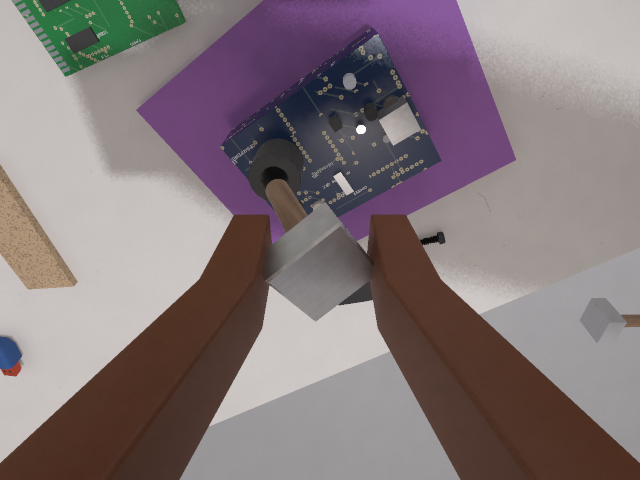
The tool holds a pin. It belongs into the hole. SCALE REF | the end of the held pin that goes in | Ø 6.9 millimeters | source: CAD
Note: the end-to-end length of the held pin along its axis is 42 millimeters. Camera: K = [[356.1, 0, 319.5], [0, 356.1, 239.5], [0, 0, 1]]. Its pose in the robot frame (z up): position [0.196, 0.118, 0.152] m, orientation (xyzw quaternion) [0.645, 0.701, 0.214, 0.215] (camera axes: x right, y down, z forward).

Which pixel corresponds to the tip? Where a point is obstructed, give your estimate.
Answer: x=276, y=188

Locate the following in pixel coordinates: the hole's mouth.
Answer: x=274, y=179

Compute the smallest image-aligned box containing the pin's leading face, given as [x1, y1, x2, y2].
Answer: [267, 180, 285, 196]

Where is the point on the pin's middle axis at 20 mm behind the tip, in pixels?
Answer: x=296, y=223

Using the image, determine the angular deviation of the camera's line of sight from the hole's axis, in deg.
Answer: 27.0

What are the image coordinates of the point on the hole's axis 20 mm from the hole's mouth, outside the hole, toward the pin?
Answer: x=265, y=208

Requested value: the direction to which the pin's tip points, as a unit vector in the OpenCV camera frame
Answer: [-0.34, -0.54, 0.77]

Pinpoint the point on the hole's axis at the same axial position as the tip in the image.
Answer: x=266, y=205

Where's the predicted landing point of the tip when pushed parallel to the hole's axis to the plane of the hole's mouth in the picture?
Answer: x=283, y=163

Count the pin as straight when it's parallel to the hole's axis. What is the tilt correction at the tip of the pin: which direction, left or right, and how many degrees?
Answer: Right, 20.4°

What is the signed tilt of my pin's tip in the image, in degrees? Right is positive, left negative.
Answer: -20.4°

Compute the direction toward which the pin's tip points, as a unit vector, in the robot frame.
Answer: [0.02, -0.37, -0.93]

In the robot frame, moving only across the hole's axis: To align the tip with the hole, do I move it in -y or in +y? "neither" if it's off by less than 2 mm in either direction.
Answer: -y

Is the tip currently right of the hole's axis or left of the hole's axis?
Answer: Right

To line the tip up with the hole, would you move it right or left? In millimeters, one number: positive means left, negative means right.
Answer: 1.4

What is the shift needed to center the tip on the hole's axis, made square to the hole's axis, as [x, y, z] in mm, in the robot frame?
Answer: [6.0, -3.0, 0.0]

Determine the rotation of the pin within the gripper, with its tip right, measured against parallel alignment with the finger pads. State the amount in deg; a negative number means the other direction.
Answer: -20.0

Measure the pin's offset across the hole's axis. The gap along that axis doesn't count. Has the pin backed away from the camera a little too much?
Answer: No

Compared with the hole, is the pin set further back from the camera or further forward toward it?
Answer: Further forward

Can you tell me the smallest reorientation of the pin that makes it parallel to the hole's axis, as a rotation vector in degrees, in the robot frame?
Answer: [21, 1, 0]
